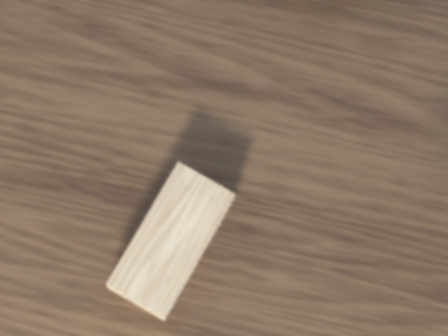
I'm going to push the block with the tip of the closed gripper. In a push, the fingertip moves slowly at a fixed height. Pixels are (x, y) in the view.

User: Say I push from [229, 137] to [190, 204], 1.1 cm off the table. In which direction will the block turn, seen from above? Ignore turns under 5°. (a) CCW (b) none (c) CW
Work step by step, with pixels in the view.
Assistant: In the view, it goes mostly down.
The center of mass is at [171, 241].
The push's line passes through the center of mass.
Pushing down, through the center of mass, slides it with almost no turn.
Answer: b
